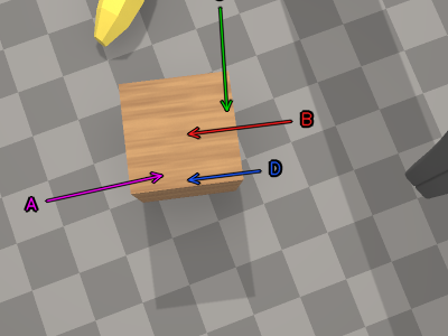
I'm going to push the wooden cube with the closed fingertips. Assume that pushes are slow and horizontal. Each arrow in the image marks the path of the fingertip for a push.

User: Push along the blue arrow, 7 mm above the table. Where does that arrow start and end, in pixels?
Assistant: From (259, 171) to (189, 179)

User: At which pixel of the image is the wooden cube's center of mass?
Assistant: (182, 142)

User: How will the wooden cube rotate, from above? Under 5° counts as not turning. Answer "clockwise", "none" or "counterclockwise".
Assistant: clockwise
